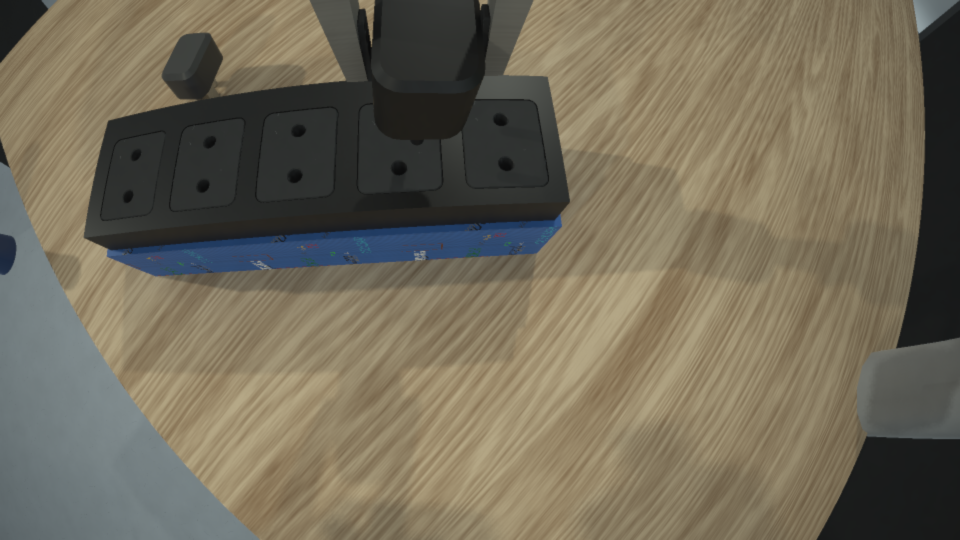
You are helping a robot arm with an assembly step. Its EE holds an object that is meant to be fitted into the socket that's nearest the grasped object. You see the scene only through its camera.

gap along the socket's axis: 21 mm

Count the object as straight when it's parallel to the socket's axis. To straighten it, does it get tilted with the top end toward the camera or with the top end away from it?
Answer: Top away

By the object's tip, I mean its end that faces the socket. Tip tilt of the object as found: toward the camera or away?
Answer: As found, the tip is tilted 6° away from the camera.

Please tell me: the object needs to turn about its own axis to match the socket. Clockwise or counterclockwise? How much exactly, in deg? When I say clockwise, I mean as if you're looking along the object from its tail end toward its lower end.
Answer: 0°

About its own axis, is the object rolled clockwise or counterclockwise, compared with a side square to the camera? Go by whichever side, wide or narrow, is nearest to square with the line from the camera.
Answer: counterclockwise
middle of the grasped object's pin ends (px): [416, 113]

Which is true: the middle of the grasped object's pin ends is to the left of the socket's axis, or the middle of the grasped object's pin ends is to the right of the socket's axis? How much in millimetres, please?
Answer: 7 mm right

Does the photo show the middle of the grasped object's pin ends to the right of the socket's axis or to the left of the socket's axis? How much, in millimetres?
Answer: 7 mm right

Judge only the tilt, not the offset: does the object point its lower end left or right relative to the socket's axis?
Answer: left

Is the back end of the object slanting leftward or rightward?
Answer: It slants rightward.
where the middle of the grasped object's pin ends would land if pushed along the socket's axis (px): [417, 144]
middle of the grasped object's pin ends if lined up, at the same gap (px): [395, 113]
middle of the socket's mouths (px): [399, 144]
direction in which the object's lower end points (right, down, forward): [-0.19, 0.14, 0.97]
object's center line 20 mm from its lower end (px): [420, 81]
